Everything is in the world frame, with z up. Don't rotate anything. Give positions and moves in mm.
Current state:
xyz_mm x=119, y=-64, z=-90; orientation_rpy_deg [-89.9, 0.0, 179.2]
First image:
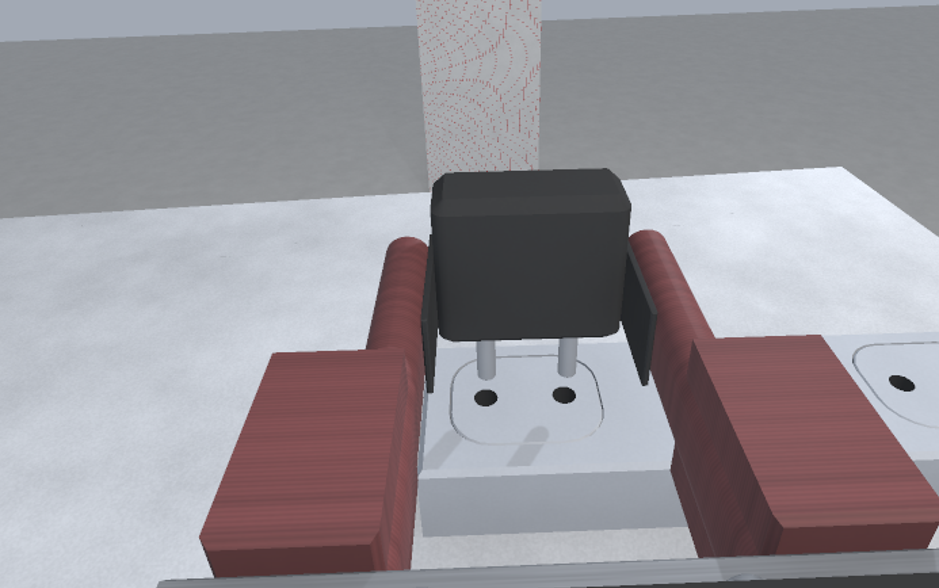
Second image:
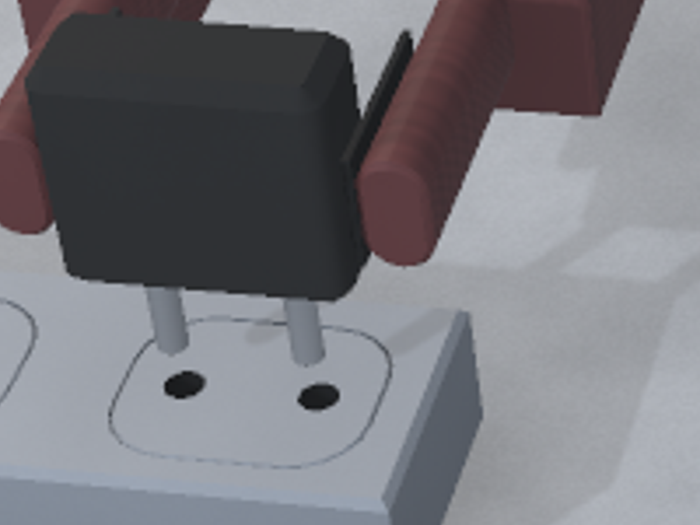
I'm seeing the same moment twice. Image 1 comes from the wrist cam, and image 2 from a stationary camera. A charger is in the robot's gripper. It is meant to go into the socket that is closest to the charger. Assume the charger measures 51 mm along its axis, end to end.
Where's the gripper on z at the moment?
-90
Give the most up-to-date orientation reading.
[-89.9, 0.0, 179.2]
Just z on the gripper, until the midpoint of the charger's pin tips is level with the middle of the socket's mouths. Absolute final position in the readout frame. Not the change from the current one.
x=119, y=-64, z=-97
